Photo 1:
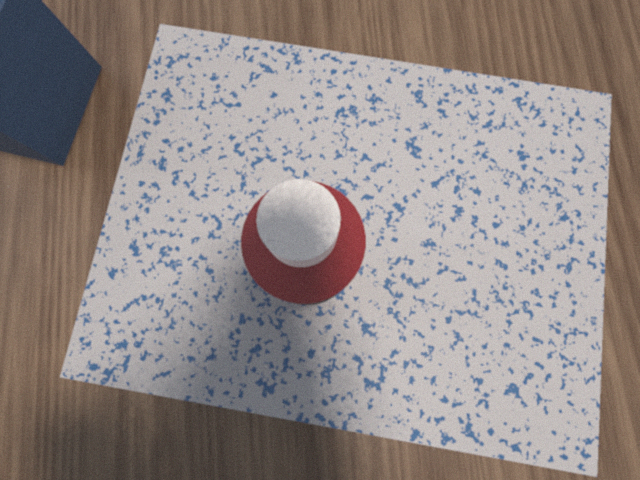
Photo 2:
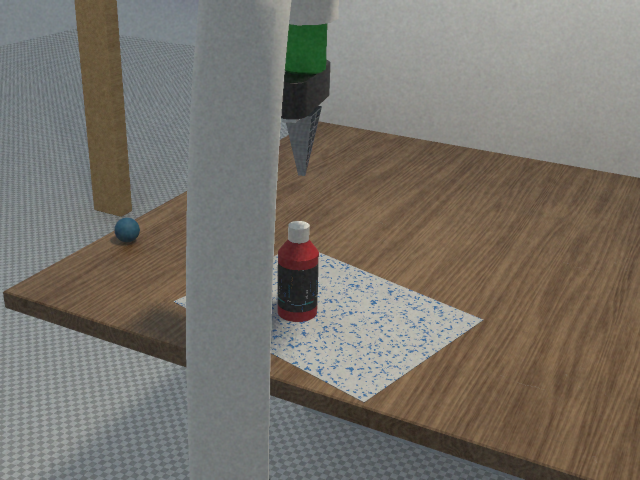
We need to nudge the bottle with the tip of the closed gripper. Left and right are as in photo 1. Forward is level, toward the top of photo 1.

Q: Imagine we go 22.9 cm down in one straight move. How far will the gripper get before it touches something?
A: About 17.7 cm
